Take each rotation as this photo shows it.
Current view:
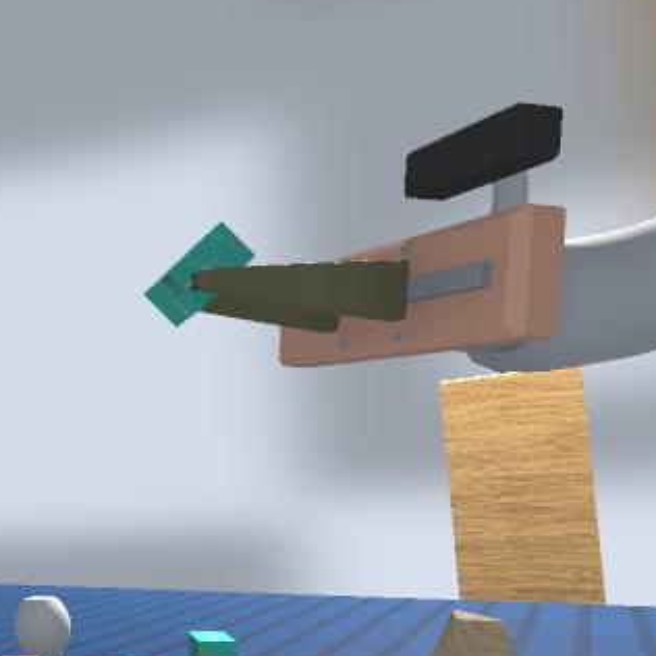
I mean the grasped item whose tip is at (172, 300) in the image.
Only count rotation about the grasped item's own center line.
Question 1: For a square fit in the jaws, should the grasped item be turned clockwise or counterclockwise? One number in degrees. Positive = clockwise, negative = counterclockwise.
12
